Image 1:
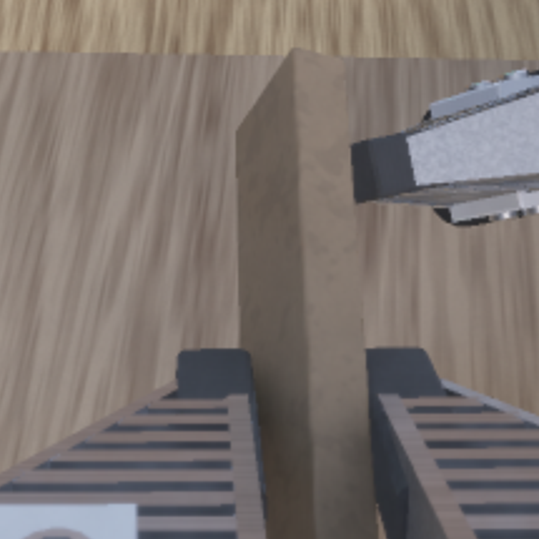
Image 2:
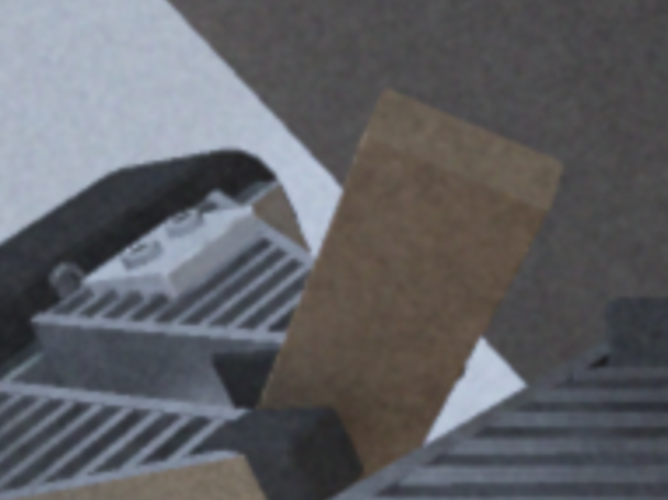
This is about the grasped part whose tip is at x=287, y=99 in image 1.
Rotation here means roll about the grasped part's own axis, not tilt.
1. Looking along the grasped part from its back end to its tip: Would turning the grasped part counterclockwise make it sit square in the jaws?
yes
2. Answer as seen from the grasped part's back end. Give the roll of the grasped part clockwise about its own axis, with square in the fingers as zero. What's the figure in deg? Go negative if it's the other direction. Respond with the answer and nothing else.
21
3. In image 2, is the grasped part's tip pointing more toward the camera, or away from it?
toward
